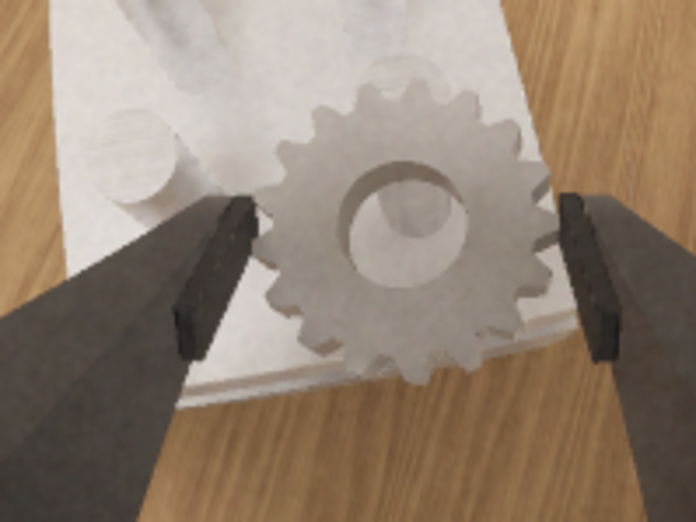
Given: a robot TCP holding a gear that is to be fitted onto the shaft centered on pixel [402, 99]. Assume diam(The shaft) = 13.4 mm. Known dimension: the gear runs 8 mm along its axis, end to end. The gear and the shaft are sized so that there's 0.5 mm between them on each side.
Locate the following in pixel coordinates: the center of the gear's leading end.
(409, 238)
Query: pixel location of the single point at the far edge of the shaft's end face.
(395, 54)
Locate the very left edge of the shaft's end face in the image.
(352, 107)
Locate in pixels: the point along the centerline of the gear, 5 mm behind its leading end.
(404, 229)
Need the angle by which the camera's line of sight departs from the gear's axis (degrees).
14.7°
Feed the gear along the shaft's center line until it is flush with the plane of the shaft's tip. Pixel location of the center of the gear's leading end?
(412, 251)
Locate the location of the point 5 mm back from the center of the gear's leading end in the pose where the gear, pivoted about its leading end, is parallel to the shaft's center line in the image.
(408, 229)
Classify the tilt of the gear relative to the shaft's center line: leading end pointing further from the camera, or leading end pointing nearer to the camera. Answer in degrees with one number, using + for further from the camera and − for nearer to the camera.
-1.6
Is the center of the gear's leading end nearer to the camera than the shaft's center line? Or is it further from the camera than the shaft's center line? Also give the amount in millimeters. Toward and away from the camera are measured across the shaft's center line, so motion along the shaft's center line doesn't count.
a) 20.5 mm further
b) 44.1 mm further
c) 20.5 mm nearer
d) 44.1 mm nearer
c
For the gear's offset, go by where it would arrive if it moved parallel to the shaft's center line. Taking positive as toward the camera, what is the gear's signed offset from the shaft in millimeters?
+20.5 mm
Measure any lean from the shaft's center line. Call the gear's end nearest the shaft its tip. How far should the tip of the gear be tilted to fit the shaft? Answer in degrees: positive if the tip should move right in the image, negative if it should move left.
-4.4°
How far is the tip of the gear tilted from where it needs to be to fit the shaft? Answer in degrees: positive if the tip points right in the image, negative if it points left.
+4.4°
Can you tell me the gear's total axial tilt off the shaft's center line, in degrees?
4.6°
